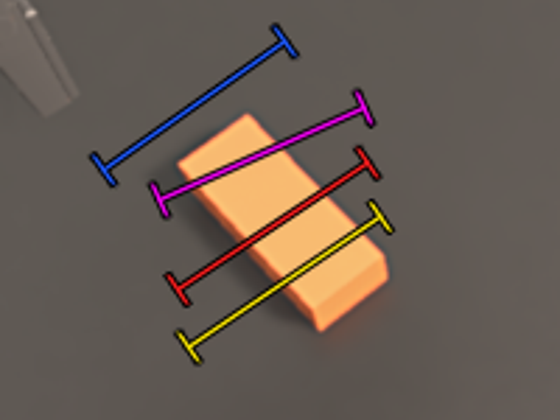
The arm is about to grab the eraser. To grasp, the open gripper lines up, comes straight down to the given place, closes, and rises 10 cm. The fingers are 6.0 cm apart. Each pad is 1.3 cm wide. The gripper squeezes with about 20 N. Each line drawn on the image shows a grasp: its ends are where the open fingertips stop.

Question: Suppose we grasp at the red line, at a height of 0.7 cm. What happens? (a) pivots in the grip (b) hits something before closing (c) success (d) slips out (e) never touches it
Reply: c
